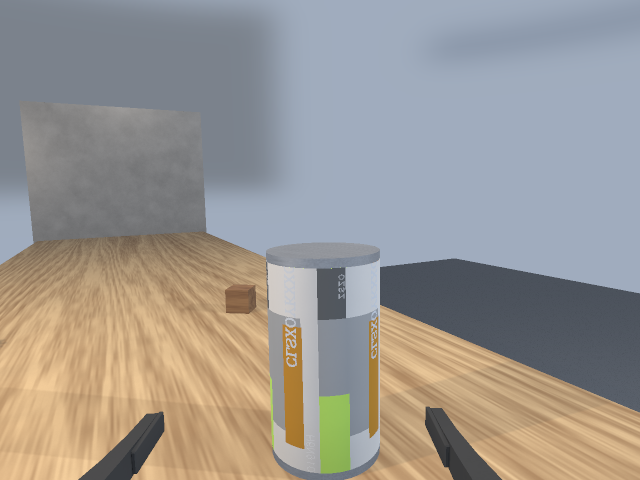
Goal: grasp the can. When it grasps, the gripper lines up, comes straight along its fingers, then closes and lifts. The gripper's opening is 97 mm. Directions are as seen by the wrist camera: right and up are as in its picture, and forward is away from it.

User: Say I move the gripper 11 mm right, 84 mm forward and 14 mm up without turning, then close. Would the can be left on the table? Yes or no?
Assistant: No

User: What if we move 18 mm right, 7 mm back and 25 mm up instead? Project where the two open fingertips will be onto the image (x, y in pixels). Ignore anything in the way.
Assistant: (208, 358) and (481, 353)

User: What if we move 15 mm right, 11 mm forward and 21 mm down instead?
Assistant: (211, 460) and (454, 455)
